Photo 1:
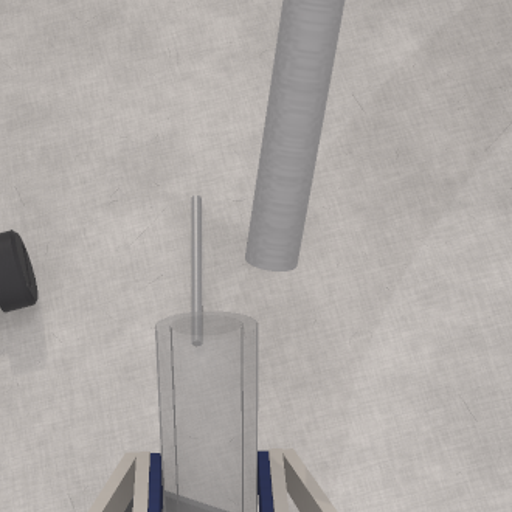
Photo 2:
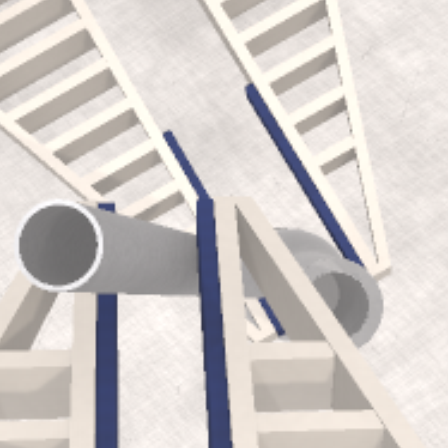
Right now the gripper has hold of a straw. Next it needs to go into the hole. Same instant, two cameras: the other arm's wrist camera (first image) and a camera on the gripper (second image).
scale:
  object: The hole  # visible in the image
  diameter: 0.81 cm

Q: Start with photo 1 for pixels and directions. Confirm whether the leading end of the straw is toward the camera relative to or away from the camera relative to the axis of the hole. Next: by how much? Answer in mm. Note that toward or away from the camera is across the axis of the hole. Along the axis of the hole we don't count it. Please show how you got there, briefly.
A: Leading end at [271, 261], hole at [206, 324]
Gap along the axis ≈ 8.8 mm
Pushed straight in, it lands at [270, 346]
Its miss has a component of 22.4 px toward the camera
Scale that way ≈ 2.73 px/mm
Offset = 22.4 / 2.73 = 8.2 mm
Answer: 8.2 mm toward

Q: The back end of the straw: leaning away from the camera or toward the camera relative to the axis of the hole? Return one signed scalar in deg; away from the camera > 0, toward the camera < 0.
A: -8

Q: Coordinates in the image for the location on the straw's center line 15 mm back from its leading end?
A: [296, 103]

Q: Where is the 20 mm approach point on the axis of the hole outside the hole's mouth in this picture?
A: [201, 133]

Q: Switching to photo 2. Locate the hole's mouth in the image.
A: [334, 306]

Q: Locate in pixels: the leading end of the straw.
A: [256, 275]

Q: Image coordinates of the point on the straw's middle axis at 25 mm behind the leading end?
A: [223, 270]

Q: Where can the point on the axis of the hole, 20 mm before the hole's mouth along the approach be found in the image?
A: [357, 317]

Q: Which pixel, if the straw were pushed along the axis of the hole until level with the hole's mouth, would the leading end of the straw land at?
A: [251, 272]

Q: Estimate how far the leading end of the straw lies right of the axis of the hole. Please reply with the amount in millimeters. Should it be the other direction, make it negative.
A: -9.9

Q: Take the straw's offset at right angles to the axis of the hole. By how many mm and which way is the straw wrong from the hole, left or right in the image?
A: 9.9 mm left
